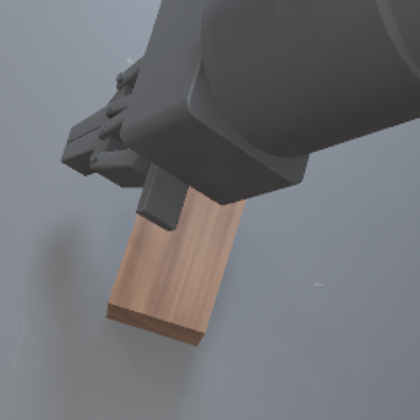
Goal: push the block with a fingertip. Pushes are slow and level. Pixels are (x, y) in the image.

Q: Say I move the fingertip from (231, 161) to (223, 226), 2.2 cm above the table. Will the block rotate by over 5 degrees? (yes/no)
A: yes
